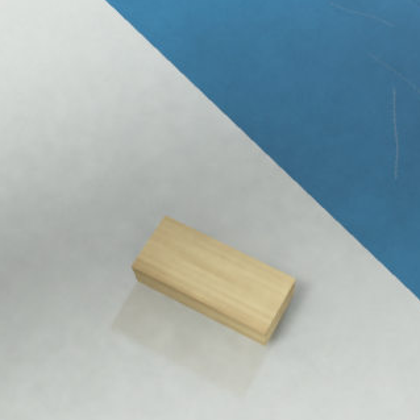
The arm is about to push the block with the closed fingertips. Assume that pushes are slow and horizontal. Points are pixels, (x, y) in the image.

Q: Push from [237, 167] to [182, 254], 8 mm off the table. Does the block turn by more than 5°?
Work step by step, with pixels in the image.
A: In the image, it goes mostly down.
The center of mass is at [214, 279].
The push's line passes left of the center of mass.
Pushing down, left of the center of mass, turns it counterclockwise.
Answer: Yes.
